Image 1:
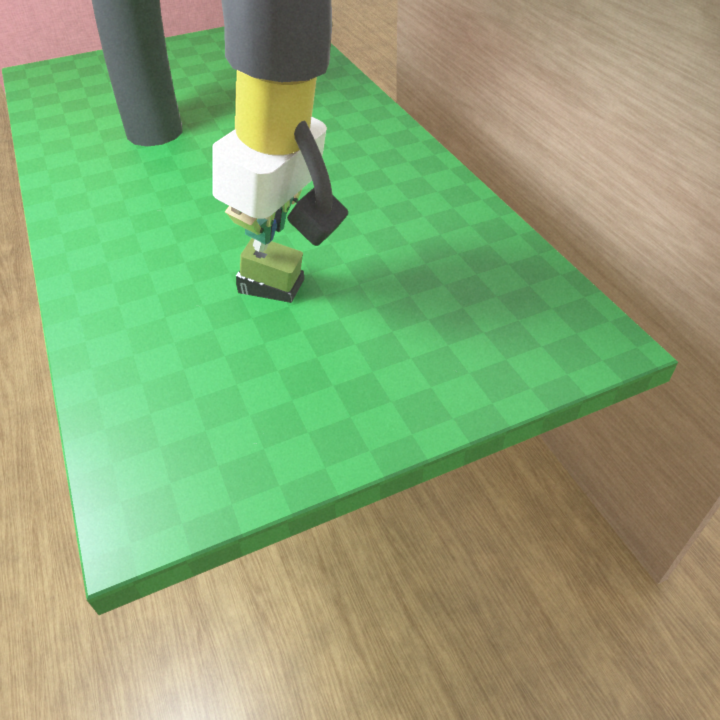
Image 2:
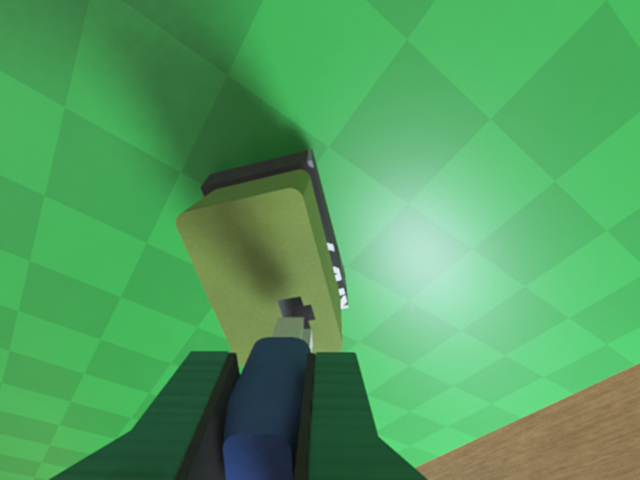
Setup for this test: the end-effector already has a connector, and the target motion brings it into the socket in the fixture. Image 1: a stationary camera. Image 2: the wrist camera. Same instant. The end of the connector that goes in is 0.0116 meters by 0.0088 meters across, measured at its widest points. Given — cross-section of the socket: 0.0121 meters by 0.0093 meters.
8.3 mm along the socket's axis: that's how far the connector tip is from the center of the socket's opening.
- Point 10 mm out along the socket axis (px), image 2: (290, 338)
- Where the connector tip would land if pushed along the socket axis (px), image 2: (295, 317)
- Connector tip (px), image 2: (291, 336)
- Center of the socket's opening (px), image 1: (260, 254)
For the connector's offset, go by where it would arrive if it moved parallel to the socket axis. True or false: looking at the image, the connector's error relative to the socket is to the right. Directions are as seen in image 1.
False
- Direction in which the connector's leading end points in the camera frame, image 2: [0.04, -0.23, 0.97]
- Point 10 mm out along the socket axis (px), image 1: (260, 246)
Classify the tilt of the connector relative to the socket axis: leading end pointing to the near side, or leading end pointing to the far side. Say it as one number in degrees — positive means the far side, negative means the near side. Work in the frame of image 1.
6
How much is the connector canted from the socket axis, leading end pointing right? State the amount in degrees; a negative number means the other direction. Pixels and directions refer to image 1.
-8
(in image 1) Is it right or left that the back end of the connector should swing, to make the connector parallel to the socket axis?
Left
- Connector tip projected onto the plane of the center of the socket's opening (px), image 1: (259, 254)
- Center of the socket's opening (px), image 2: (294, 315)
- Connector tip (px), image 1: (259, 247)
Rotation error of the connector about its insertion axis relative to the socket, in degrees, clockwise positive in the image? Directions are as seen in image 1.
+12
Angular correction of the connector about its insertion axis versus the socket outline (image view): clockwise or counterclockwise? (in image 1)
counterclockwise
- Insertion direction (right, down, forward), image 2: [0.04, -0.39, 0.92]
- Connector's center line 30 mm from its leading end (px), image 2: (269, 428)
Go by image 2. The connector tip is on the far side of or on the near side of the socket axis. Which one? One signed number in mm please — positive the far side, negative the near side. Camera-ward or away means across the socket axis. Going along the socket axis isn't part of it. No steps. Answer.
1
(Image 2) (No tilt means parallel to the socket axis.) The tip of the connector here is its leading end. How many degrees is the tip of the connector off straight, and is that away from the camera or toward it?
10°, away from the camera
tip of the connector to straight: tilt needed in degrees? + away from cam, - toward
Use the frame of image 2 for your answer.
-10°
